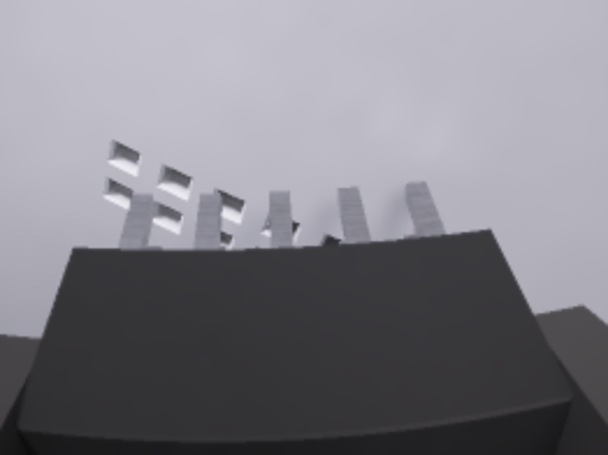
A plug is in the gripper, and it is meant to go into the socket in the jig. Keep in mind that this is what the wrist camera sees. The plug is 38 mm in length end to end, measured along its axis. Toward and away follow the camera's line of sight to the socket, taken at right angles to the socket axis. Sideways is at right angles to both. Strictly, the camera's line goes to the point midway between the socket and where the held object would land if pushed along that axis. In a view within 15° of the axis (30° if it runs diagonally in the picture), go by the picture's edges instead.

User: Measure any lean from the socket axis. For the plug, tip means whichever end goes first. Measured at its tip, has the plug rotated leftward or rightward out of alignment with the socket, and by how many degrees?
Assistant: Leftward, 15°
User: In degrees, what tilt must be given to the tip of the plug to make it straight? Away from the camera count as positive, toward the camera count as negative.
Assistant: -15°
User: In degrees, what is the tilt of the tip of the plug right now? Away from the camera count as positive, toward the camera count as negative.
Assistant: +15°
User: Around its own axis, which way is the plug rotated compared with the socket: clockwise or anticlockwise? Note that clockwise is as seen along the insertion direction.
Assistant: Anticlockwise
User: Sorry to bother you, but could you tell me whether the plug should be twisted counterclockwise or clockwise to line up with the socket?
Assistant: Clockwise
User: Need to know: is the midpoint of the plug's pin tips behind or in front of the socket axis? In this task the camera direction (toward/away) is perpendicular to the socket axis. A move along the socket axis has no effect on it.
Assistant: In front
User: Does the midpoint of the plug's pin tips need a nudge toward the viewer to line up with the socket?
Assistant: No
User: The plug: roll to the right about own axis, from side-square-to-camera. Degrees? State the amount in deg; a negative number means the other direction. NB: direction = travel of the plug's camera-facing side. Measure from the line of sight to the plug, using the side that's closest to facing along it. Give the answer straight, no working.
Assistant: 0
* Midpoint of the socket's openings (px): (221, 223)
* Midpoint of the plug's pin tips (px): (281, 226)
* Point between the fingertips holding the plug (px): (292, 391)
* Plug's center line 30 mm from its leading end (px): (294, 422)
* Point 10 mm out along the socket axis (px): (194, 272)
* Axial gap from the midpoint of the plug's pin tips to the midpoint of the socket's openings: 8.1 mm
